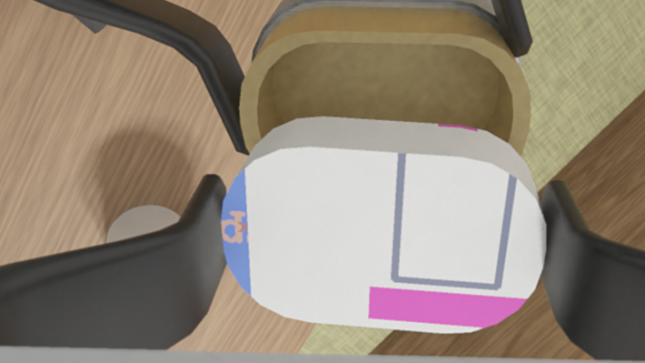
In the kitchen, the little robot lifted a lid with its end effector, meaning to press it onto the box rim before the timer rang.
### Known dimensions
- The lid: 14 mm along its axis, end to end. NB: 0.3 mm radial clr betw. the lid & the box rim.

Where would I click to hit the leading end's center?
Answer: (386, 206)
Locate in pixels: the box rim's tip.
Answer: (384, 119)
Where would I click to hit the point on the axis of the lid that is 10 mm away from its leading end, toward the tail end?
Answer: (382, 233)
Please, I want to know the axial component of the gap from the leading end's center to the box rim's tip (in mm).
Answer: 1.8 mm
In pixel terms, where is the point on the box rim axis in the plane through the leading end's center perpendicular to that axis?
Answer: (384, 123)
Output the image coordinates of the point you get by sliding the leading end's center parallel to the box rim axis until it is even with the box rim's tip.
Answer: (386, 202)
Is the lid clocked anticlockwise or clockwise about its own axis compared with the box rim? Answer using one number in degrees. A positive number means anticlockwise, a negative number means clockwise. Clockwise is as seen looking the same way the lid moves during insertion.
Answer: -1
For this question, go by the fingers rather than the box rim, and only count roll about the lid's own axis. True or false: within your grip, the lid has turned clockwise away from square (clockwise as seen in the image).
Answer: True
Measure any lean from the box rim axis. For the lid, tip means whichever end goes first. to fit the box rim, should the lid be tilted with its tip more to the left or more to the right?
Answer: left
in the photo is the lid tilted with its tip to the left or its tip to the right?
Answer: right
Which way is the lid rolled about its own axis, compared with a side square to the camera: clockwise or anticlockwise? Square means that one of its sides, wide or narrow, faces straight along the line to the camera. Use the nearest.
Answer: anticlockwise
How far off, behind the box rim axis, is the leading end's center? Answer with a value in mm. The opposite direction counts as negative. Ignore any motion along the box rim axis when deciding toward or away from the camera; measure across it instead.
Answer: 15.4
